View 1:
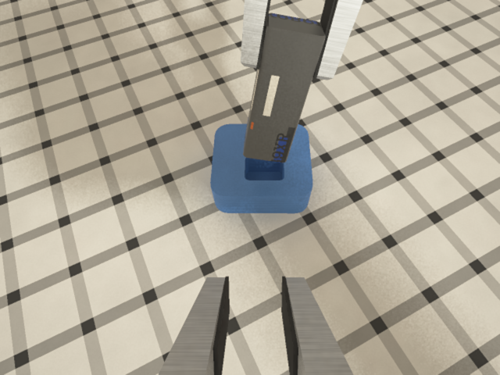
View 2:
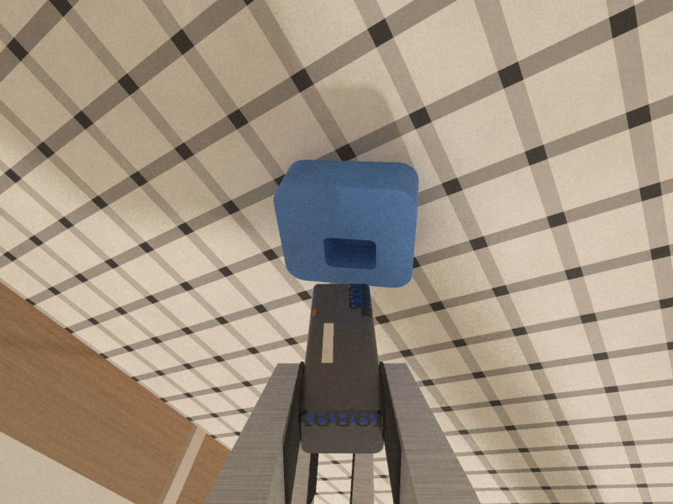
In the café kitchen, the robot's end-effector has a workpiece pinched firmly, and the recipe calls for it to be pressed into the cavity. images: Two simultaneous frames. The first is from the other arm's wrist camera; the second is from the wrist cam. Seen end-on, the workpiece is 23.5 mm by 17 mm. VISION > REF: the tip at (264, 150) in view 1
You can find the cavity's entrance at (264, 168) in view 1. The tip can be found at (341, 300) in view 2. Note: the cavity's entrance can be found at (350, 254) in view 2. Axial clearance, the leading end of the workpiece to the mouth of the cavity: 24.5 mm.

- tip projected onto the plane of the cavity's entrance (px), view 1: (264, 174)
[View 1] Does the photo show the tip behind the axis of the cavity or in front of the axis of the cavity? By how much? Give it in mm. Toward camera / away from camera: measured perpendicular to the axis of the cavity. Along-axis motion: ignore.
5 mm in front
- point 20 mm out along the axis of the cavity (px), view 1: (264, 148)
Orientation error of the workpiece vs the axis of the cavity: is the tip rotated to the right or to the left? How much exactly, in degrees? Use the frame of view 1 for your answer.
10 degrees left
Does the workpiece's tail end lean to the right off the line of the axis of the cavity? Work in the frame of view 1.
yes
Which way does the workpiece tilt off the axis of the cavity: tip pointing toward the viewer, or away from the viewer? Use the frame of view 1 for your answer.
toward
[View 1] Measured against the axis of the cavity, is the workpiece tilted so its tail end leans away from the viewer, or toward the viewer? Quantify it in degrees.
14 degrees away
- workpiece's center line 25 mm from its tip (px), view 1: (274, 111)
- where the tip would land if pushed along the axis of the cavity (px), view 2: (350, 262)
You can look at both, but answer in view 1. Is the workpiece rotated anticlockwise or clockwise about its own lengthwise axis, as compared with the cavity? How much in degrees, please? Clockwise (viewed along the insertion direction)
2 degrees clockwise
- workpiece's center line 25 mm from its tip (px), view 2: (341, 337)
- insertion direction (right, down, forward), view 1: [0.03, 0.51, 0.86]
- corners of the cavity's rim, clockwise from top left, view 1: (245, 156), (283, 156), (284, 180), (244, 180)
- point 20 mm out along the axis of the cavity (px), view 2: (342, 284)
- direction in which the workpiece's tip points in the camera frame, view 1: [-0.16, 0.69, 0.71]
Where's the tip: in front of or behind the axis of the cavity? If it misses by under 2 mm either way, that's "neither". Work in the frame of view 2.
behind
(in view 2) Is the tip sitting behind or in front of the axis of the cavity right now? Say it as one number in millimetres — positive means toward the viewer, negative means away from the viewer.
-5
